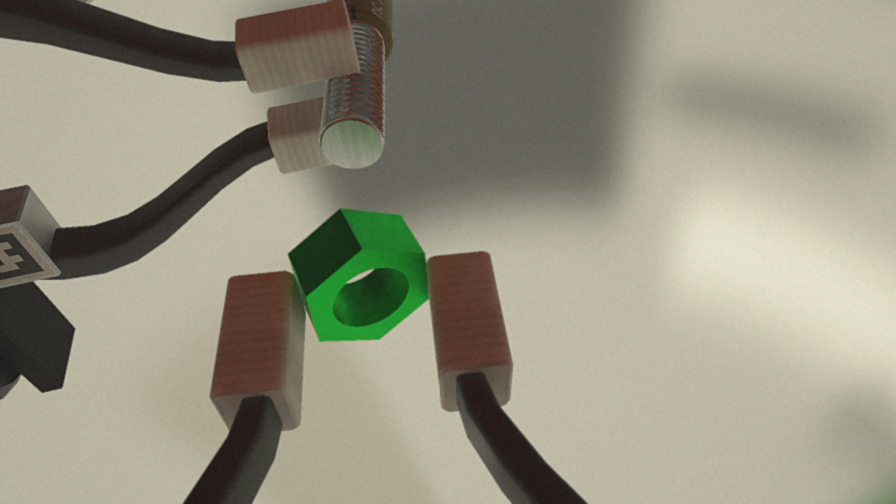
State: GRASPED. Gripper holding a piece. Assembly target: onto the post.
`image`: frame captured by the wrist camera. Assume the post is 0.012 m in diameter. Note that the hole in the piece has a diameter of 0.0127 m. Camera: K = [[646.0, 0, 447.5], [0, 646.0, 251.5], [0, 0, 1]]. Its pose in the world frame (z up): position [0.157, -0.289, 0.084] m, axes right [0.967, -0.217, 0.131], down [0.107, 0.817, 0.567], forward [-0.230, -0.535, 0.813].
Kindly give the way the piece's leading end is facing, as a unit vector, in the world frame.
[-0.63, -0.77, 0.09]
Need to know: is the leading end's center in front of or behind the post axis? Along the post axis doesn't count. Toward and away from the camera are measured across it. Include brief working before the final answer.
Leading end at (349,256), post at (352,145)
Gap along the axis ≈ 21.2 mm
Pushed straight on, it lands at (353,173)
Its miss has a component of 27.7 px away from the viewer
Scale that way ≈ 4.21 px/mm
Offset = 27.7 / 4.21 = 6.6 mm
Answer: behind
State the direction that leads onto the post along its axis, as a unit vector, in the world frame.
[-0.30, -0.95, 0.12]
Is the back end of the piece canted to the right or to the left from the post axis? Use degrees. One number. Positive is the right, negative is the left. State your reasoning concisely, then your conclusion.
Leading end at (349,256)
10 mm back along its center line: (371,297)
If it were straight, that would be at (347,303)
The difference has a component of 23.5 px to the right
At about 6.43 px/mm, that's 23.5 / 6.43 = 3.7 mm
Its back end leans asin(3.7 / 10) = 22° that way, so its leading end points to the left
Answer: +22
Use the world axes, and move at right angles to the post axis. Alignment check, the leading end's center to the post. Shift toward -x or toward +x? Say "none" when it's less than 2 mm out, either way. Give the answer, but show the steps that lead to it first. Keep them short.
Move to the right ≈ -0.6 mm, along [0.93, -0.25, 0.28]
Move away from the viewer ≈ -6.6 mm, along [-0.24, 0.20, 0.95]
x: -0.6 × 0.93 + -6.6 × -0.24 = 1.0 mm
Answer: none
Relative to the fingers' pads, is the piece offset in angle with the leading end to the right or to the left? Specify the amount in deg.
left, 20 deg
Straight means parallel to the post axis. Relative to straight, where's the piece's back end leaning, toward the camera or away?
It's leaning toward the camera.
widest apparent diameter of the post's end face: 64 px
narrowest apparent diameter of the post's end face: 50 px
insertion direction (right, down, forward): [-0.07, -0.73, 0.68]
